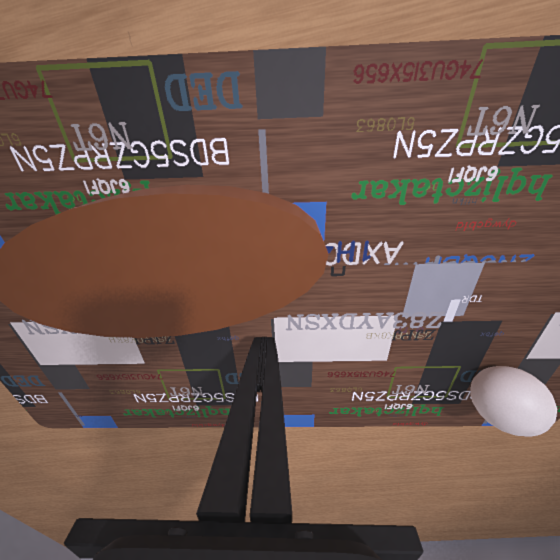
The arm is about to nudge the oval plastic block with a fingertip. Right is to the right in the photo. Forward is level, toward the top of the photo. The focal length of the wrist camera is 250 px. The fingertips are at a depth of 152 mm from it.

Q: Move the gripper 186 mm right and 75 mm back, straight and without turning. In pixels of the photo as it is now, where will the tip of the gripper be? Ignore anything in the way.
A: [515, 418]

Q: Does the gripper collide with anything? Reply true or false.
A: true

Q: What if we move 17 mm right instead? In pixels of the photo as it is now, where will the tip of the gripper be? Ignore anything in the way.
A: [291, 340]

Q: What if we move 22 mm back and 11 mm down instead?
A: [266, 353]
